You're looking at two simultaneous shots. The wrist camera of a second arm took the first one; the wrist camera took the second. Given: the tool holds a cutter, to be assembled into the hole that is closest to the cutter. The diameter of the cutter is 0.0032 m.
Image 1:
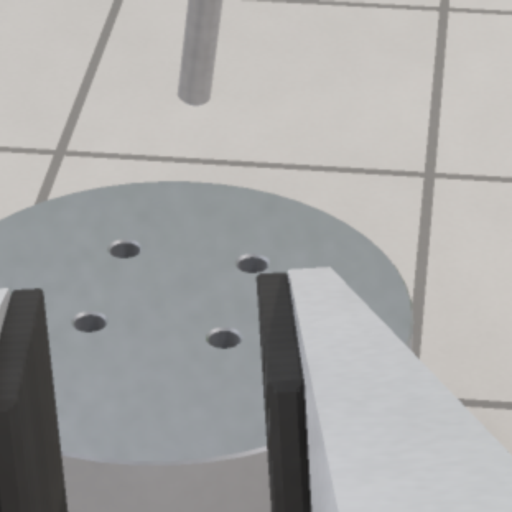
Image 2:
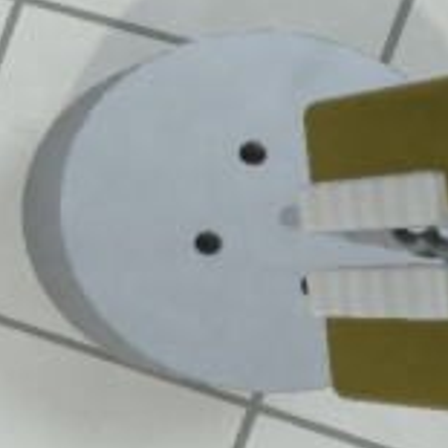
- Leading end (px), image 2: (293, 216)

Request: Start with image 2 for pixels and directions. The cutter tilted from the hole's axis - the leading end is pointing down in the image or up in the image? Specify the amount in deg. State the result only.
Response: Up, 5 degrees
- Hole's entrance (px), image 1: (224, 337)
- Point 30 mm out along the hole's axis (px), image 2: (304, 237)

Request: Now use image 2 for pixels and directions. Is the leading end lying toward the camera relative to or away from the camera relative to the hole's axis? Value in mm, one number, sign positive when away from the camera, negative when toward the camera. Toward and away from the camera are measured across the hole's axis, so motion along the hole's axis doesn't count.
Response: -0.2
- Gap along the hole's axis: 28.4 mm

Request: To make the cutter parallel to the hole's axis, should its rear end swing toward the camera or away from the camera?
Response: Away
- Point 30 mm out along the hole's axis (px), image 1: (220, 77)
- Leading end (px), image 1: (193, 98)
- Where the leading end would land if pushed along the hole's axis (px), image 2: (204, 225)
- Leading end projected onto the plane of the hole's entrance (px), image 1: (199, 343)
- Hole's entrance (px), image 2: (209, 243)
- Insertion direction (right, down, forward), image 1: [-0.01, 0.77, 0.64]
